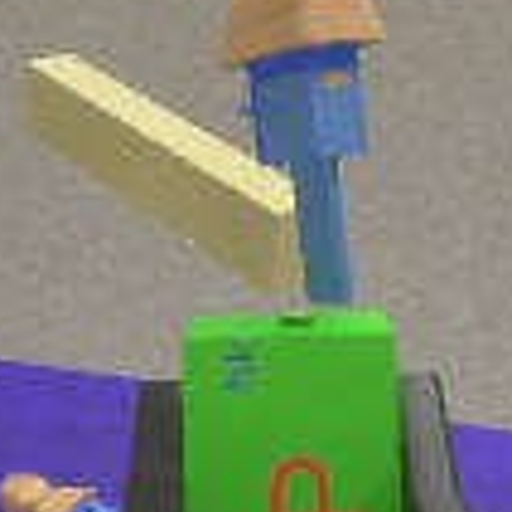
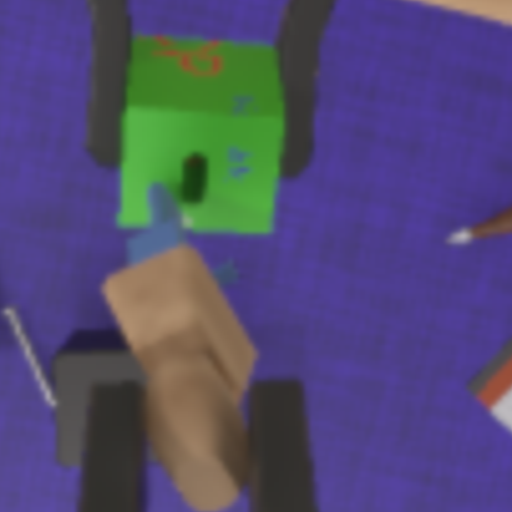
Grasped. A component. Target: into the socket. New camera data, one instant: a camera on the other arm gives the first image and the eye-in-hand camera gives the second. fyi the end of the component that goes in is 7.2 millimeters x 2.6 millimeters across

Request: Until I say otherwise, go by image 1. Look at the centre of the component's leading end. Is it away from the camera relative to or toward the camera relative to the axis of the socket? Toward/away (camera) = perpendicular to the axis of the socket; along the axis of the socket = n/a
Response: away
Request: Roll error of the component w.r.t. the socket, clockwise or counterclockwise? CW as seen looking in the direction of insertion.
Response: counterclockwise
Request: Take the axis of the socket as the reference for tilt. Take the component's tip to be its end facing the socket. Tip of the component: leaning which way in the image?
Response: Right
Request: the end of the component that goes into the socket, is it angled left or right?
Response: right
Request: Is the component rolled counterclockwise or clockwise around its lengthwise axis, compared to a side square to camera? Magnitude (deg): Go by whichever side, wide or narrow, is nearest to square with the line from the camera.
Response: Unclear from this view: probably between 22 degrees counterclockwise and 56 degrees counterclockwise. A closer look or another angle would help.
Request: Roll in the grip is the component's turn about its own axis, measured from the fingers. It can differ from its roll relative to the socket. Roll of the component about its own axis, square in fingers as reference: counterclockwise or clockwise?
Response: counterclockwise
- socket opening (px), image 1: (295, 321)
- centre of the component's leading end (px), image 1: (330, 302)
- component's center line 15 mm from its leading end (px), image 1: (312, 158)
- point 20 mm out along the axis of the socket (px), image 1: (290, 121)
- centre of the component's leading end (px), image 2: (164, 203)
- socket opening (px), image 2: (194, 179)
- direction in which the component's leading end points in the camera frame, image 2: [-0.17, -0.52, 0.84]
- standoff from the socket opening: 1 mm
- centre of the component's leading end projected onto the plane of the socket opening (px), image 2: (164, 197)
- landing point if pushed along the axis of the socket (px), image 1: (330, 317)
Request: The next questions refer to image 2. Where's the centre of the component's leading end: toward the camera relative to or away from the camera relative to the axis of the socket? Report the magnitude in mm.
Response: away, 3 mm
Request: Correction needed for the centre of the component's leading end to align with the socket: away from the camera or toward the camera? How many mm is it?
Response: toward, 3 mm
